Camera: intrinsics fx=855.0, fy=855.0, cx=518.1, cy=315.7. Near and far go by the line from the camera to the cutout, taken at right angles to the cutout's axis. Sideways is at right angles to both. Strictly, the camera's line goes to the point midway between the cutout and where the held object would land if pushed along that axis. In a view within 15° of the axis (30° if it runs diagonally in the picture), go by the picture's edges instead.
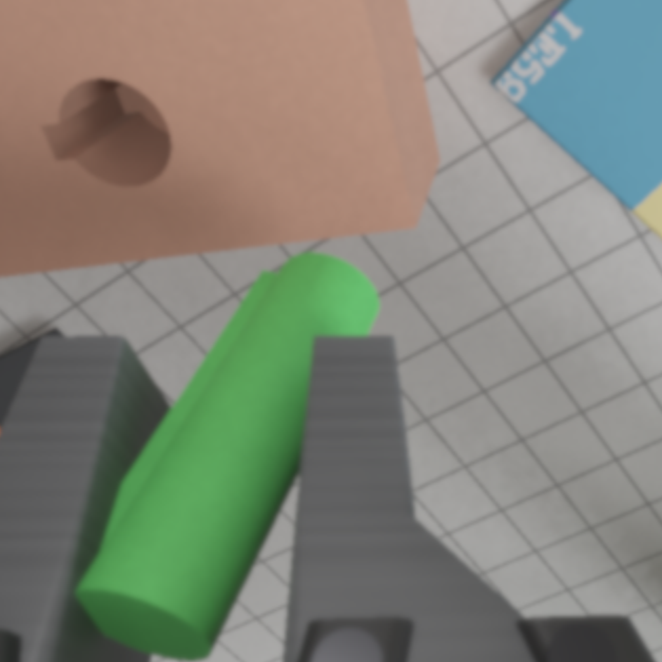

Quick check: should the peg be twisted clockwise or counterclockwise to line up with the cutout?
counterclockwise
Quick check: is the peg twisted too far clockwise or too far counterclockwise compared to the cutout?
clockwise
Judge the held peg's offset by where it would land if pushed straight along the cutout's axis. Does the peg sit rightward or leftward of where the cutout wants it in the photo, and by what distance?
Rightward, 26 mm
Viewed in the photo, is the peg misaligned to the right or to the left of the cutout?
Right
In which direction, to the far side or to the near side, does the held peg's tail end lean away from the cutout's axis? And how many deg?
17 deg to the far side
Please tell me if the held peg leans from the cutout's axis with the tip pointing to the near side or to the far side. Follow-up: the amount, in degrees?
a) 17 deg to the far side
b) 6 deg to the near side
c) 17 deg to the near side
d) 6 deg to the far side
c
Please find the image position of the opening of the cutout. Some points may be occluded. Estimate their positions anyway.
(115, 134)
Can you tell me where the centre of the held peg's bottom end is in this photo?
(329, 292)
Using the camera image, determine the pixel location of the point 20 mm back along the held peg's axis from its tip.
(242, 448)
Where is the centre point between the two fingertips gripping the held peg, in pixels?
(246, 393)
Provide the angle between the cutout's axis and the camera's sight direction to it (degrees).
33
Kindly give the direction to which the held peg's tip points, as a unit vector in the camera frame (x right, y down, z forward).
[0.22, -0.69, 0.69]
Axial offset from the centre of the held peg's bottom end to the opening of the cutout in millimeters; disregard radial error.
10 mm
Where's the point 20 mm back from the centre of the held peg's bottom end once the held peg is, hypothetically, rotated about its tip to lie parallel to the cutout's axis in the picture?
(271, 410)
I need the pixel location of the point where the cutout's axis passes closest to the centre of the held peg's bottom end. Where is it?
(69, 167)
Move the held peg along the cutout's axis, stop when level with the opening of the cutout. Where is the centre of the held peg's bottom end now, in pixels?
(349, 251)
